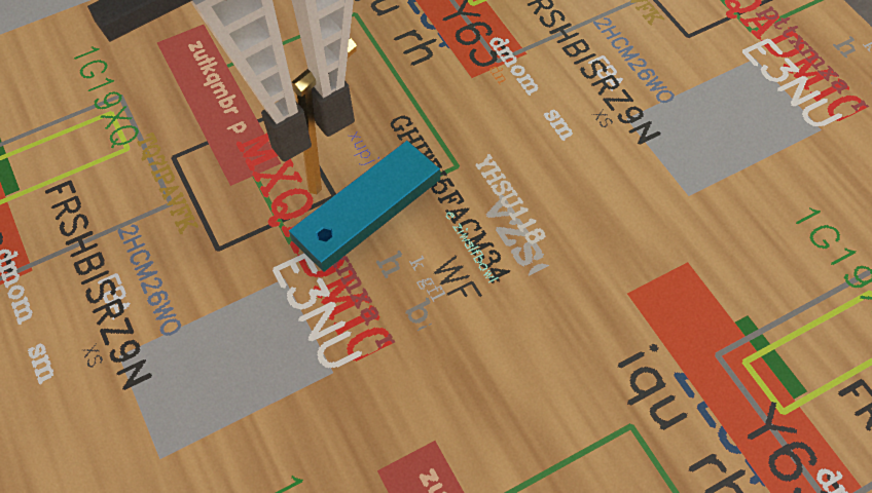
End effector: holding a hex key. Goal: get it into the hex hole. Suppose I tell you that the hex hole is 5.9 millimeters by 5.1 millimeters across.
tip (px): (314, 188)
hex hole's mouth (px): (324, 234)
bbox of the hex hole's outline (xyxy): [317, 227, 331, 240]
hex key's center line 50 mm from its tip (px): (304, 102)
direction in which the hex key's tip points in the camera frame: [-0.06, 0.47, 0.88]
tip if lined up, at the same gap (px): (313, 192)
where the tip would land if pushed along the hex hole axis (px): (325, 231)
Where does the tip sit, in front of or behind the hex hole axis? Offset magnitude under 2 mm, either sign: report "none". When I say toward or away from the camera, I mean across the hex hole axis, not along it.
none
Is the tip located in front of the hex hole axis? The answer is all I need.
no
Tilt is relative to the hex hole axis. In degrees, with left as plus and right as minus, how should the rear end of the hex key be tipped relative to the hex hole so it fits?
+3.9°
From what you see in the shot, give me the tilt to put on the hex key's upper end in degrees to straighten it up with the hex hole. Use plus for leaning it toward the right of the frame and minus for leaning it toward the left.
-3.9°
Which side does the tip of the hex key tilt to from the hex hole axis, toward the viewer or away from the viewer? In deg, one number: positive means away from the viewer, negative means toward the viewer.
3.4
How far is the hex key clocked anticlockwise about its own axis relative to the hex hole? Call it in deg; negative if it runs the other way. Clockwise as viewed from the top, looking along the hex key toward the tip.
6.1
